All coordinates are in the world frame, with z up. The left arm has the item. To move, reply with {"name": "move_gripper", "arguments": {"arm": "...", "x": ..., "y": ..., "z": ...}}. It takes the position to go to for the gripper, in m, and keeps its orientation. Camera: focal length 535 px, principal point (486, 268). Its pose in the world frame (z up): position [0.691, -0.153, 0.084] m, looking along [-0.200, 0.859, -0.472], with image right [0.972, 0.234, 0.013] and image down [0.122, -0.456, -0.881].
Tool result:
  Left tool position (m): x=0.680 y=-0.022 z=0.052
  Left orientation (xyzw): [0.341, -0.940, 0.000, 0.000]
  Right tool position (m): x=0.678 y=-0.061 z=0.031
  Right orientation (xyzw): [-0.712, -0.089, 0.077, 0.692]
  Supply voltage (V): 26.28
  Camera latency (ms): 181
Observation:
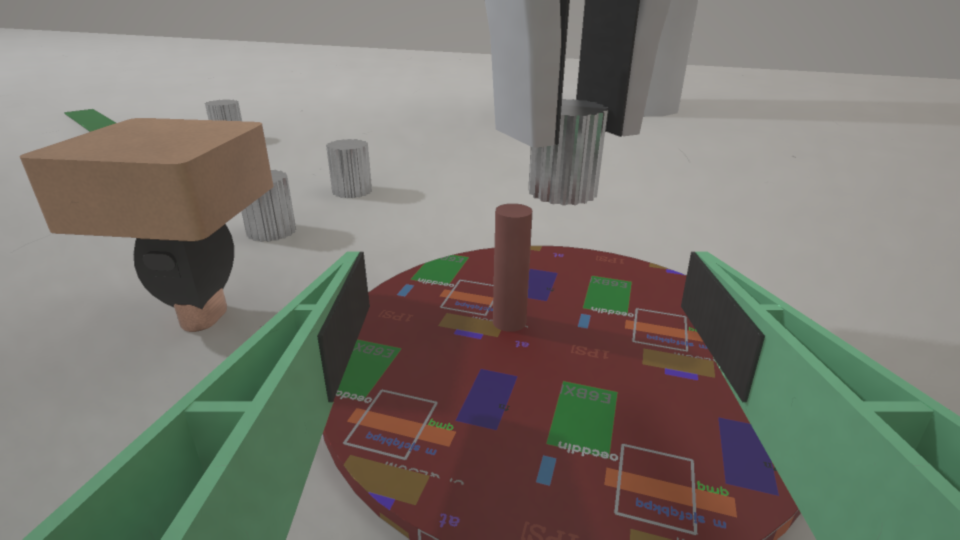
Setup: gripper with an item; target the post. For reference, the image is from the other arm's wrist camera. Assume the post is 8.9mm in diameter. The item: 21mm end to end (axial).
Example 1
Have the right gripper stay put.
{"name": "move_gripper", "arguments": {"arm": "right", "x": 0.678, "y": -0.061, "z": 0.031}}
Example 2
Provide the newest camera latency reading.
181 ms
